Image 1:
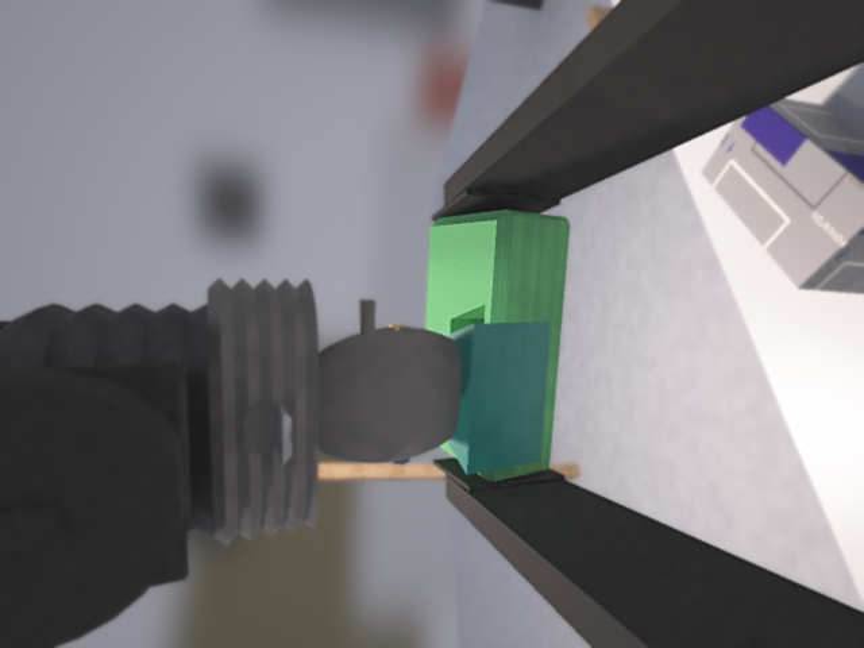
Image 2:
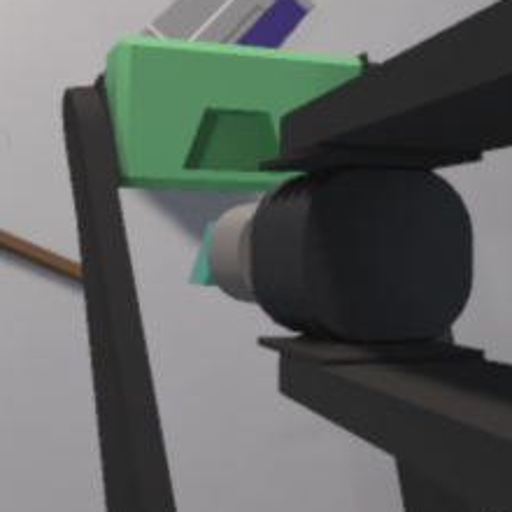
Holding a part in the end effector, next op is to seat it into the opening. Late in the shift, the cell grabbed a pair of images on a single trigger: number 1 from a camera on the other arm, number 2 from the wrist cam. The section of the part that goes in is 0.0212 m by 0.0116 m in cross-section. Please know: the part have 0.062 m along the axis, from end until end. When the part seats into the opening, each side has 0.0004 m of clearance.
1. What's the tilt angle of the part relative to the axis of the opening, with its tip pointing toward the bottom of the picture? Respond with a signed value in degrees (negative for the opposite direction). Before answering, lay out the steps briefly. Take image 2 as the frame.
Tip at [239, 253]
50 mm back along its center line: [350, 253]
If it were straight, that would be at [355, 280]
The difference has a component of 26.0 px toward the top of the picture
At about 7.29 px/mm, that's 26.0 / 7.29 = 3.6 mm
Its tail end leans asin(3.6 / 50) = 4° that way, so its tip points toward the bottom of the picture
Answer: 4
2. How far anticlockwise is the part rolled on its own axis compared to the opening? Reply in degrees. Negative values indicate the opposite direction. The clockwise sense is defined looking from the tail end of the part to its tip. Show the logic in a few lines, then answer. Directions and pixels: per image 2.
Across its tip, its midline runs from [238, 281] to [239, 225]
Matched to the opening, that would run from [238, 281] to [239, 225]
So it's rolled about 0°
Answer: 0
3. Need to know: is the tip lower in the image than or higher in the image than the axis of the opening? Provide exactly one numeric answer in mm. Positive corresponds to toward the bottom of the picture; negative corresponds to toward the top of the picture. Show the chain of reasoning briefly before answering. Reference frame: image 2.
Tip at [239, 253], opening at [237, 140]
Gap along the axis ≈ 3.0 mm
Pushed straight in, it lands at [234, 252]
Its miss has a component of 111.7 px toward the bottom of the picture
Scale that way ≈ 5.02 px/mm
Offset = 111.7 / 5.02 = 22.3 mm
Answer: 22.3
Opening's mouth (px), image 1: [464, 355]
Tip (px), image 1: [524, 382]
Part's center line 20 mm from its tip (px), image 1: [406, 393]
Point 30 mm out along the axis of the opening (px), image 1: [317, 364]
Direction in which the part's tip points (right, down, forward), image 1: [0.91, -0.03, 0.42]
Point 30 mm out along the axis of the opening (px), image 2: [295, 129]
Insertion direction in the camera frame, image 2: [-0.34, -0.02, 0.94]
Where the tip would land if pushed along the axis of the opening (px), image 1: [538, 381]
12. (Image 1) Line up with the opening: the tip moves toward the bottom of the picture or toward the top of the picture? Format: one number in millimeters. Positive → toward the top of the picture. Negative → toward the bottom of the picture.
5.6
